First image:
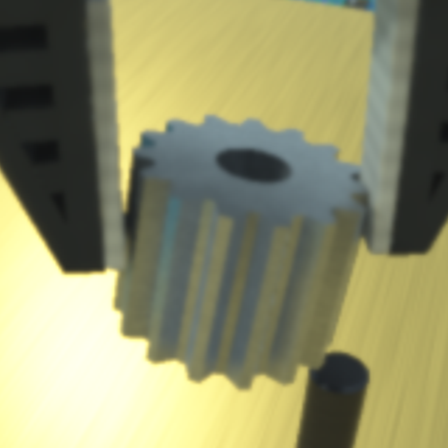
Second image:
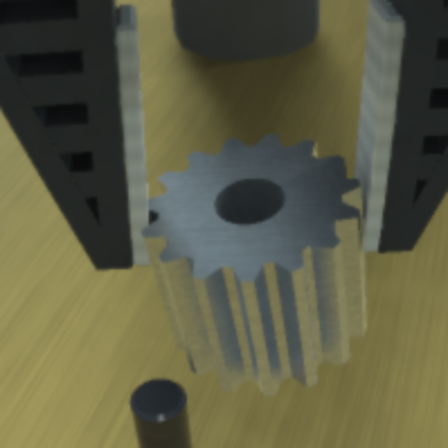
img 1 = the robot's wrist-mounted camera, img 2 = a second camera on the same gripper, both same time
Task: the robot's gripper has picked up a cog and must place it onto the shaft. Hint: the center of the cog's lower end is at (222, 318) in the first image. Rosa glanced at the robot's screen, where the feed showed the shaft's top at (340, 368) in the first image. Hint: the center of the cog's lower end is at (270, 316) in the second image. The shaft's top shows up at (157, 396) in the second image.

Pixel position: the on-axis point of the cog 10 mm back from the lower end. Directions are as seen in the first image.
(241, 229)

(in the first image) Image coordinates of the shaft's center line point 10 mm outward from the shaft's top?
(353, 295)

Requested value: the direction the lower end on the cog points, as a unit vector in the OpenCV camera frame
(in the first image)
[-0.14, 0.86, 0.48]

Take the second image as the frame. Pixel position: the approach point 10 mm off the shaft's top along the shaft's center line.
(148, 335)

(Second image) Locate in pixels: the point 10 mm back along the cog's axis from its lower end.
(258, 250)

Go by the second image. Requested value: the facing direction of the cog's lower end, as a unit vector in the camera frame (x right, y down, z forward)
[0.19, 0.74, 0.64]

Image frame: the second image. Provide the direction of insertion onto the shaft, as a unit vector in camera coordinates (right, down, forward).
[0.08, 0.80, 0.60]

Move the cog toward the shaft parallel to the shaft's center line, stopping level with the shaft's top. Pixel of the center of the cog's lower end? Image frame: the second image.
(270, 371)

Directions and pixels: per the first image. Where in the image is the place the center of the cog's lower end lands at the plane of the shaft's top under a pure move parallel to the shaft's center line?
(217, 386)

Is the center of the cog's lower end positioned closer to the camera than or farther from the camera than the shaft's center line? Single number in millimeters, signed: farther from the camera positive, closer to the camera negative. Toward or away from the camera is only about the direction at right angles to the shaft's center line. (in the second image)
2.4

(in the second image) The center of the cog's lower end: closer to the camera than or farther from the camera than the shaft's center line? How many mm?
2.4 mm farther

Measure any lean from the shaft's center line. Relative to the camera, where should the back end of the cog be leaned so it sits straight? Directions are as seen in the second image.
Away from the camera

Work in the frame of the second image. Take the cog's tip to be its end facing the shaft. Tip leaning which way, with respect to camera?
Away from the camera.

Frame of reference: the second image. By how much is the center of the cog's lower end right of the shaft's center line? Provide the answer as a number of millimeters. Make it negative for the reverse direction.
13.5

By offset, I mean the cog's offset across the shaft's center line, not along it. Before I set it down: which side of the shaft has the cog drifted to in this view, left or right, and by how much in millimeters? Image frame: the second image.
Right, 13.5 millimeters

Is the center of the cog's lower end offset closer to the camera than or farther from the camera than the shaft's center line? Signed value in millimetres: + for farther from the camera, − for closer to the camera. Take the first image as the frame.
-5.3

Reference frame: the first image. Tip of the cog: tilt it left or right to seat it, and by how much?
Right by 6°

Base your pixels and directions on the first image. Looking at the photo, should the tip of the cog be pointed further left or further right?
It should be pointed further right.
